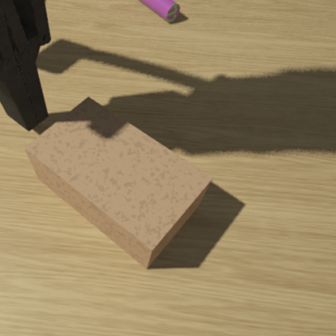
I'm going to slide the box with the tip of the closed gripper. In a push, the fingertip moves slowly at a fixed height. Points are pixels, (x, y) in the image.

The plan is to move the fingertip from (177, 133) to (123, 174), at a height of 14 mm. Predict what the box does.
It slides along with almost no turn.
